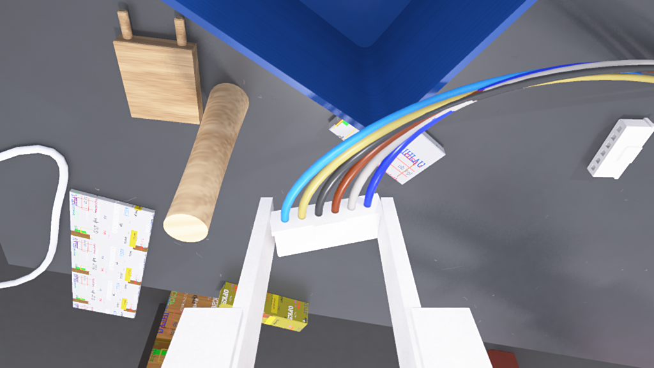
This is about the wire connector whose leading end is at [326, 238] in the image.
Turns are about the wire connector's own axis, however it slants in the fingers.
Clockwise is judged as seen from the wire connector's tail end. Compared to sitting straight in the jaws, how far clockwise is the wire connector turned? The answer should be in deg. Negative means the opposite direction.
-13

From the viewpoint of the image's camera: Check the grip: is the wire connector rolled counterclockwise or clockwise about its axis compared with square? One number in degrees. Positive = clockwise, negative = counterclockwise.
-13

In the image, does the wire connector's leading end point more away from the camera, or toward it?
Away

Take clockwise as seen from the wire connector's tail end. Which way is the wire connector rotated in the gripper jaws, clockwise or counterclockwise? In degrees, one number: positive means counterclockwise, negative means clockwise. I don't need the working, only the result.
13

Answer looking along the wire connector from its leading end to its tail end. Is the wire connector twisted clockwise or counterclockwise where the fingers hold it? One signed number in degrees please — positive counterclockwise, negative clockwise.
-13
